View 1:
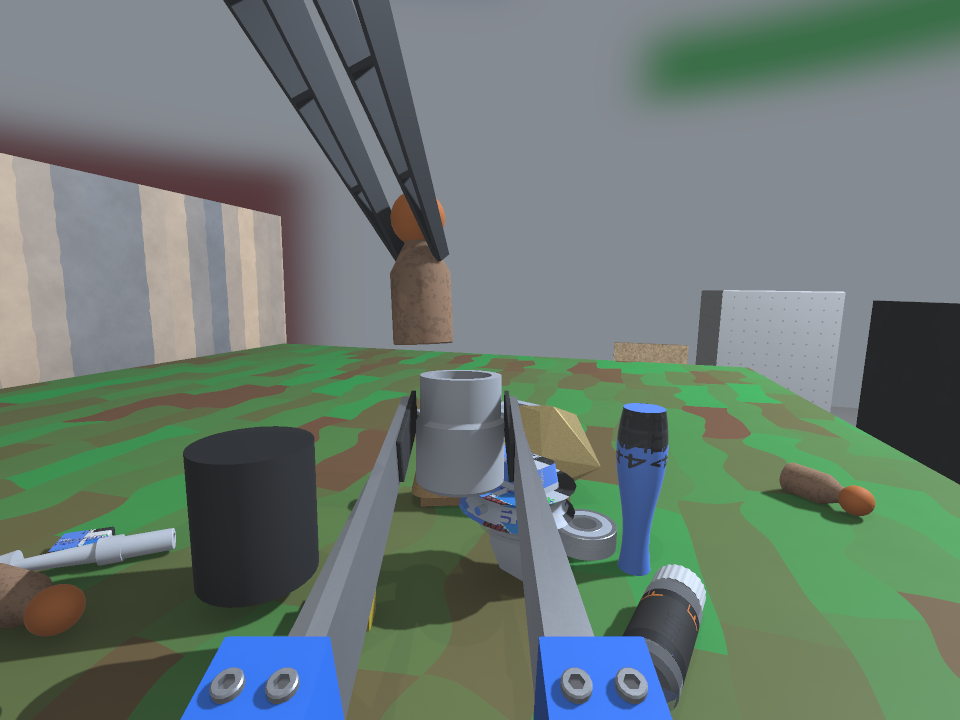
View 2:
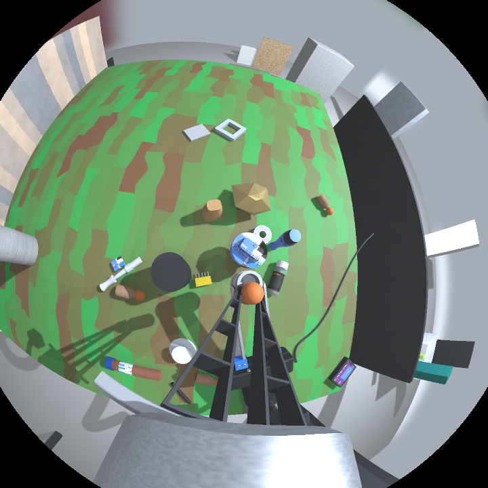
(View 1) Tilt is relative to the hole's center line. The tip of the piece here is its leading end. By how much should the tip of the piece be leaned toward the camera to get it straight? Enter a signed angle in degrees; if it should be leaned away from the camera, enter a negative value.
-2°

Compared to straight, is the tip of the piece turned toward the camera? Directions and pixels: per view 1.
Yes

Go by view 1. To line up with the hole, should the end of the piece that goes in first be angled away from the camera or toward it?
away

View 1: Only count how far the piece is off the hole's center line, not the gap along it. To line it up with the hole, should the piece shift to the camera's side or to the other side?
the other side

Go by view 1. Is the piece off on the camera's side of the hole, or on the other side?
the camera's side

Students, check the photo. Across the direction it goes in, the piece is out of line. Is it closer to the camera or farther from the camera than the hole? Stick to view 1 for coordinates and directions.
Closer

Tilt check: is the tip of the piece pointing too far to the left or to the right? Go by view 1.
right

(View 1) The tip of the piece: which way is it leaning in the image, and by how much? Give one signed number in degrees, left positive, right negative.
-3°

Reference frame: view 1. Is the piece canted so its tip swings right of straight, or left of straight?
Right

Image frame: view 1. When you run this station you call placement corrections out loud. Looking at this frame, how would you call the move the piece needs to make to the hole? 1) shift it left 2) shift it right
2

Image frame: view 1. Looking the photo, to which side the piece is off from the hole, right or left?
Left
